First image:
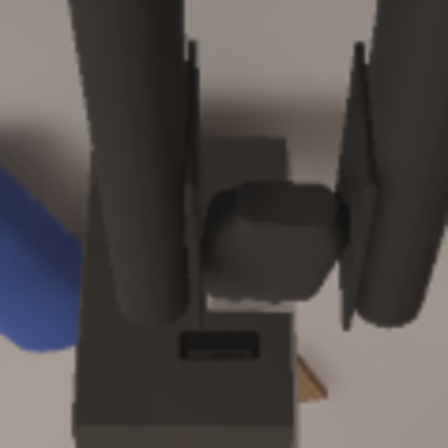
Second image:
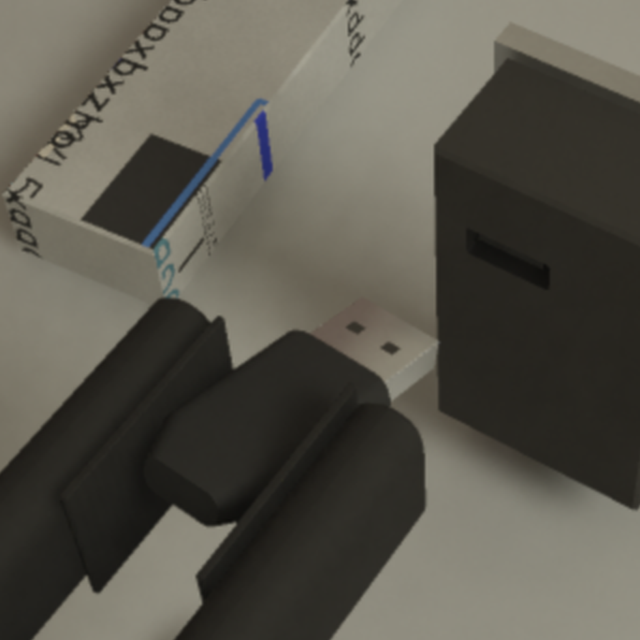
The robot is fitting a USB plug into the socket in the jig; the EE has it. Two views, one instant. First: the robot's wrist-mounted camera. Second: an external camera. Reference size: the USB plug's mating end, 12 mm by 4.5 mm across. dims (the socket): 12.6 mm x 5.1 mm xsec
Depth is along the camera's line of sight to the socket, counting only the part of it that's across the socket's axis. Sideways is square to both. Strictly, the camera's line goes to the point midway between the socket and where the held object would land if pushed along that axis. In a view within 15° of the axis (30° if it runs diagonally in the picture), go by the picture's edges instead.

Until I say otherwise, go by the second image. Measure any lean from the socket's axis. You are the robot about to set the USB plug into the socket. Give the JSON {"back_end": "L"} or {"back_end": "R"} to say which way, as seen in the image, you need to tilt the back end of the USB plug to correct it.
{"back_end": "R"}
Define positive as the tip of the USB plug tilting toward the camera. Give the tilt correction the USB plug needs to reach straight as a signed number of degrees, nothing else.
14
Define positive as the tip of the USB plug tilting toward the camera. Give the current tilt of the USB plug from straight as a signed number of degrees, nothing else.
-14
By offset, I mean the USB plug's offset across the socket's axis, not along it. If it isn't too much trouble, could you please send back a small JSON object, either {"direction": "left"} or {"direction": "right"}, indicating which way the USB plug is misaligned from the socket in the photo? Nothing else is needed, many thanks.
{"direction": "left"}
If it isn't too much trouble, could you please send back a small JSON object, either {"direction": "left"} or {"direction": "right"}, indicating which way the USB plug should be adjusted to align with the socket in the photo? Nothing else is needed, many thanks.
{"direction": "right"}
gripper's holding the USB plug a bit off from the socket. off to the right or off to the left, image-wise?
to the left
